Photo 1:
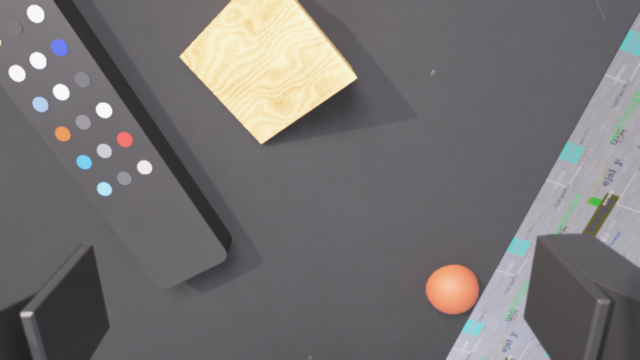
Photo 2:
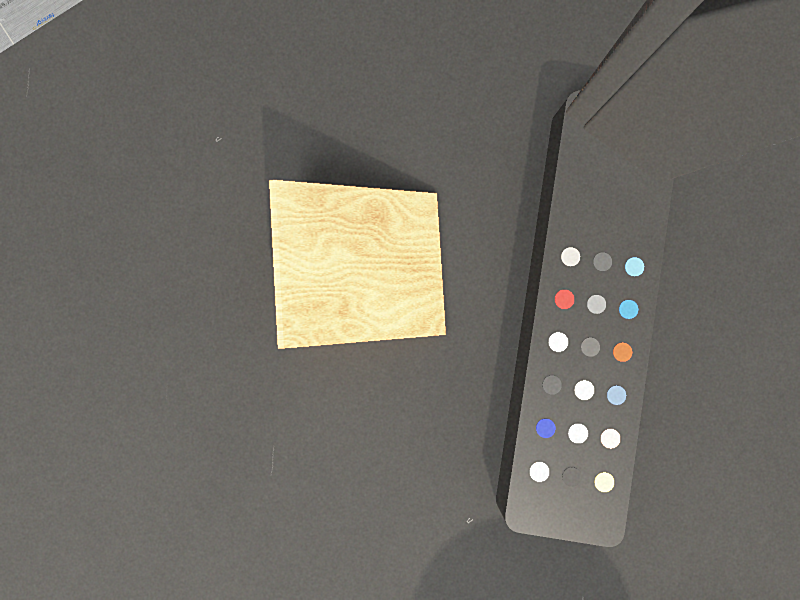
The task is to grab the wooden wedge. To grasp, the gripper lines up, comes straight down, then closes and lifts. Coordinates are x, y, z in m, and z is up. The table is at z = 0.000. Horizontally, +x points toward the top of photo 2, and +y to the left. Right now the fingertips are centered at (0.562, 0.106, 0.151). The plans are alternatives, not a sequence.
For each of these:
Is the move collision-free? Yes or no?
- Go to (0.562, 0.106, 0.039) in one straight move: Yes
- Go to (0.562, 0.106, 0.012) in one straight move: Yes
